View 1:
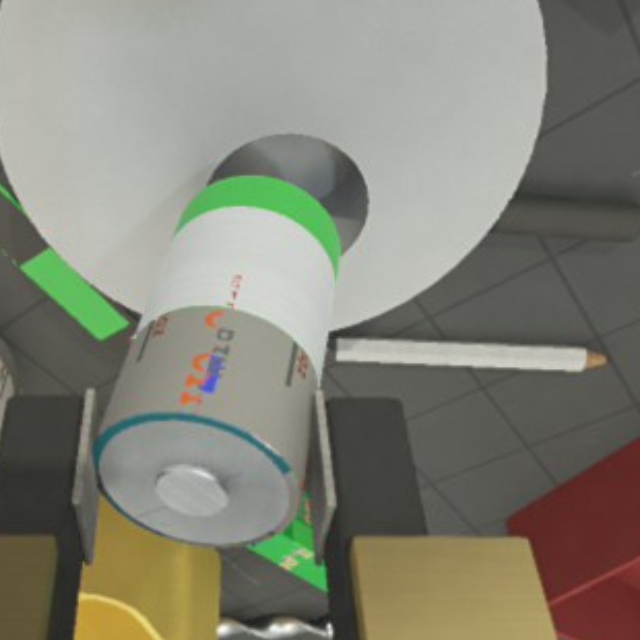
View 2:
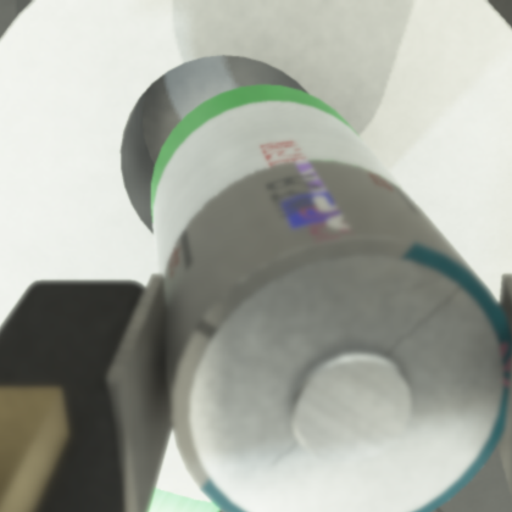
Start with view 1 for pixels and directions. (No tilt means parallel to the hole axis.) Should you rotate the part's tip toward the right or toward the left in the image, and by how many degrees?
Toward the left, 9°
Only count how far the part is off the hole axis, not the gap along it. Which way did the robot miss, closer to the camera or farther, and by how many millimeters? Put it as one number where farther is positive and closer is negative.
-1 mm
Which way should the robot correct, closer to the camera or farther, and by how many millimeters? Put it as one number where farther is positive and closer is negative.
+1 mm
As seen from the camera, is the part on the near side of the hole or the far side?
near
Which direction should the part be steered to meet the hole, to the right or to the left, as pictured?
It should be steered to the right.
